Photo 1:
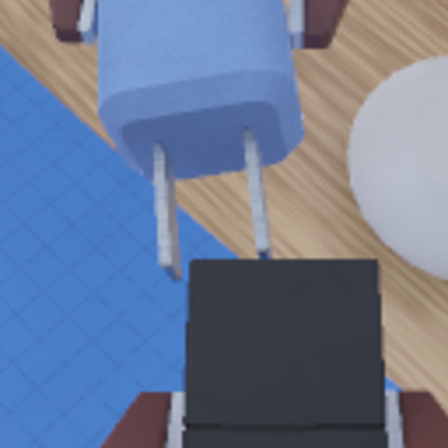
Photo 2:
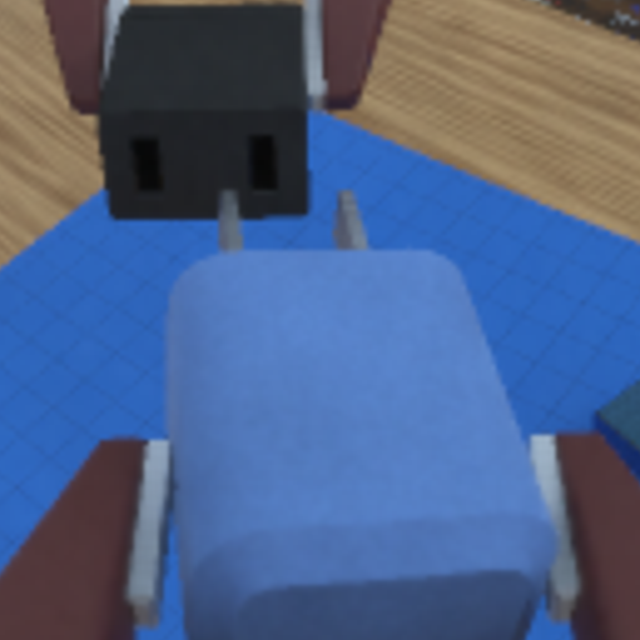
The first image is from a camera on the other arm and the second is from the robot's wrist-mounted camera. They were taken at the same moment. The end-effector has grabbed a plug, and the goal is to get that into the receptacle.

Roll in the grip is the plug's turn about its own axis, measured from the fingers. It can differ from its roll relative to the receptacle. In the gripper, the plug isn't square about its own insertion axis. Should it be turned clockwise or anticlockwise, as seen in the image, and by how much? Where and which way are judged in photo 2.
anticlockwise, 7°
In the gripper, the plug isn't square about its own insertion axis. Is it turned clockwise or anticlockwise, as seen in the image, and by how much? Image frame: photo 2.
clockwise, 7°
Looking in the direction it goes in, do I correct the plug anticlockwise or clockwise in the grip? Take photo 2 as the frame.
anticlockwise
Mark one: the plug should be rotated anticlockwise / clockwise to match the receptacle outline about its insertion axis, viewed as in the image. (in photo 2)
anticlockwise
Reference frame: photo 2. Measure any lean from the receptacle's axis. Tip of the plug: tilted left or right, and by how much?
Left by 7°
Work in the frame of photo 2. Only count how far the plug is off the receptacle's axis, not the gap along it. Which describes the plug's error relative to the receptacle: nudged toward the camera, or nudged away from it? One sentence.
It's nudged away from the camera.
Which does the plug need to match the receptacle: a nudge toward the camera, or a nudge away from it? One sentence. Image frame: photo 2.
It needs a nudge toward the camera.
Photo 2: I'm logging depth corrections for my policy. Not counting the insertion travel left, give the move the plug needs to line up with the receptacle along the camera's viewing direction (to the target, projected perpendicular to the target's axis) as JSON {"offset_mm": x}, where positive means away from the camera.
{"offset_mm": -3.0}
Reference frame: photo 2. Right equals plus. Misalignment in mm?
8.9 mm
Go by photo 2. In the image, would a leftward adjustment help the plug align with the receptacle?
Yes
